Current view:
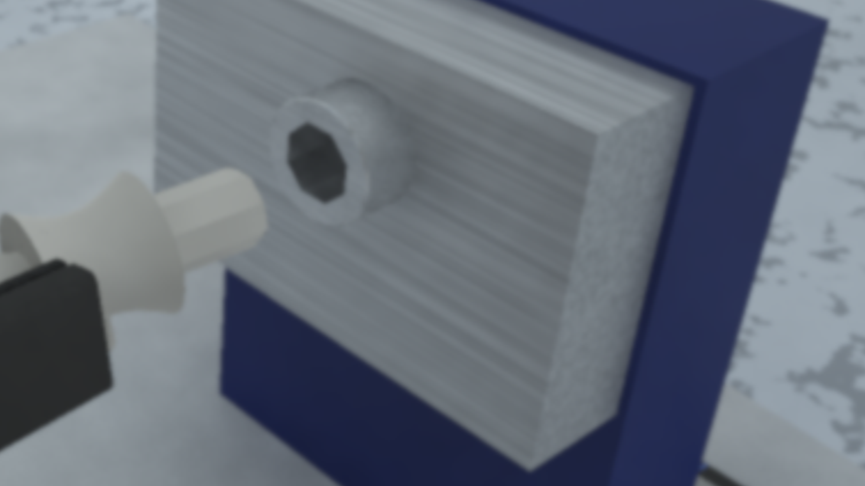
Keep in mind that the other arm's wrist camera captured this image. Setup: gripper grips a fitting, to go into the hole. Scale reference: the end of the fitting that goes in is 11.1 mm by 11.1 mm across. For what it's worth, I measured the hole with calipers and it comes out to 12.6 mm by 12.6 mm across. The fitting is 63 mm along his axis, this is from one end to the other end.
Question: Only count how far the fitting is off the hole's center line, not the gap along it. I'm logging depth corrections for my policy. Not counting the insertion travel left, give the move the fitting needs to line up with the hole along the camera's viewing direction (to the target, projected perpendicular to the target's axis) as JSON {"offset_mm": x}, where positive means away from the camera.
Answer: {"offset_mm": 7.7}

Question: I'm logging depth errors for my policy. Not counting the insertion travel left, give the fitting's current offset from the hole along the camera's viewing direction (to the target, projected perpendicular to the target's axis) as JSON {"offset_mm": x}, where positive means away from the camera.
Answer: {"offset_mm": -7.7}

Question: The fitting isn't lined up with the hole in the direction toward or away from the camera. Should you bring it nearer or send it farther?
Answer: Farther

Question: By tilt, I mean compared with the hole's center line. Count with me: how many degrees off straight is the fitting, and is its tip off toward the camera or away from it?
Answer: 12 degrees, toward the camera.

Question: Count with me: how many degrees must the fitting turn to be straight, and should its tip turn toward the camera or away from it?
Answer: 12 degrees, away from the camera.
